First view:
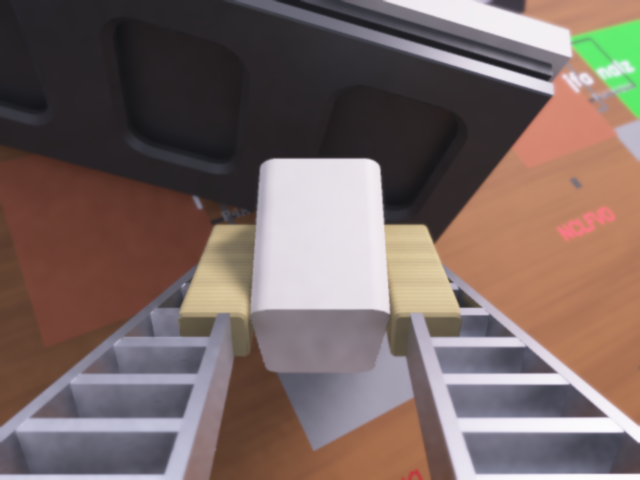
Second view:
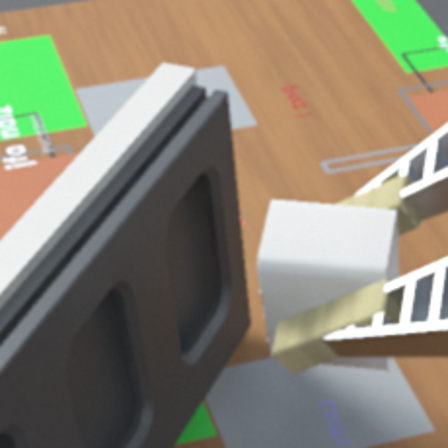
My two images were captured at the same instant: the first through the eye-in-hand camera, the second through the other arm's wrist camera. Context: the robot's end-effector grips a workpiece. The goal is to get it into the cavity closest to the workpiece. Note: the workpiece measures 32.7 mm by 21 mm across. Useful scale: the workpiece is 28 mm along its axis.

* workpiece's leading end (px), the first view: (319, 210)
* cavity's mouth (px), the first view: (377, 162)
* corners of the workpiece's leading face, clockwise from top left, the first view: (258, 158), (381, 158), (366, 250), (273, 250)
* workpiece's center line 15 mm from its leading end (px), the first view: (319, 279)
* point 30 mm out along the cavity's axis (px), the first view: (359, 273)
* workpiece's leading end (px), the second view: (272, 282)
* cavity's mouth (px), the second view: (200, 267)
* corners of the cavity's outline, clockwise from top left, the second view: (214, 163), (230, 302), (187, 367), (166, 227)
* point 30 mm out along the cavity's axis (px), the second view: (318, 292)
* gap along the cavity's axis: 24 mm
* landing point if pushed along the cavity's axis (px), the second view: (176, 262)
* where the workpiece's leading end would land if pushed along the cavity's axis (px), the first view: (339, 124)
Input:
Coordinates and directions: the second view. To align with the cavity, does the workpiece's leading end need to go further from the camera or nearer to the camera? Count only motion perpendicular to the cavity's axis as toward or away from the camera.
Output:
further
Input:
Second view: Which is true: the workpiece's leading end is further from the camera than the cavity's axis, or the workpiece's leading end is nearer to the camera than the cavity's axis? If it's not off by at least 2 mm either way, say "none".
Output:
nearer
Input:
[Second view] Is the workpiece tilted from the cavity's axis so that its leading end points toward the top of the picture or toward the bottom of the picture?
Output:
down
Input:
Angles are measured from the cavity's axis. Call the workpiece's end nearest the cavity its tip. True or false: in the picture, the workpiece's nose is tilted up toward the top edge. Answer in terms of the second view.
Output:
False
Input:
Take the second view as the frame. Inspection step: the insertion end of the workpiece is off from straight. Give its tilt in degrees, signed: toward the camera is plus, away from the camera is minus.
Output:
8.3°
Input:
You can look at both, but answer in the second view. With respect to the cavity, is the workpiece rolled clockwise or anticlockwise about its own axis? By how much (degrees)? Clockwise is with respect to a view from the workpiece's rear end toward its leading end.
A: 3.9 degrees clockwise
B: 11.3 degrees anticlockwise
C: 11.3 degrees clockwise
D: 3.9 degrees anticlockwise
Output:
B
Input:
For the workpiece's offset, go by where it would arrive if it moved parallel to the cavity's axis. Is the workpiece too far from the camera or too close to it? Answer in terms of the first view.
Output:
Too close to the camera, by 10 mm.
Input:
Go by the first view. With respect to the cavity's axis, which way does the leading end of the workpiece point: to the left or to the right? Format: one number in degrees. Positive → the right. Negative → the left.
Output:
-10.4
